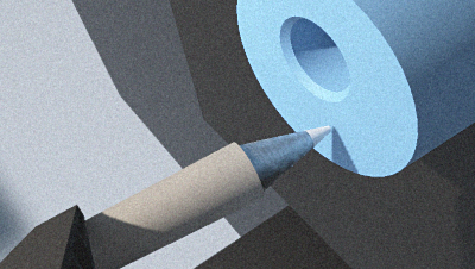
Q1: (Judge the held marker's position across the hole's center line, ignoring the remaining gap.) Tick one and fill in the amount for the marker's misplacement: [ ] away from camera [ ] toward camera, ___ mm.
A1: Away from camera, 11.9 mm

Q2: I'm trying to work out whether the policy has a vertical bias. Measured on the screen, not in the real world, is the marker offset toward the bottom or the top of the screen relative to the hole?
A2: Bottom

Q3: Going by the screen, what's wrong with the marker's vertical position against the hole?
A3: It's low

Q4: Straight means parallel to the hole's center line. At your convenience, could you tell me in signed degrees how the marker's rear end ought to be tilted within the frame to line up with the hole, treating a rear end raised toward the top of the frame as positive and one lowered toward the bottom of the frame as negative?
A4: -7.5°

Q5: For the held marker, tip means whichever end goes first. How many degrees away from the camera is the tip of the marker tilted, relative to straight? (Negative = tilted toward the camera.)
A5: -4.3°

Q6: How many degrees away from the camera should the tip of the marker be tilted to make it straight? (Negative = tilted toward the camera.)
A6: 4.3°
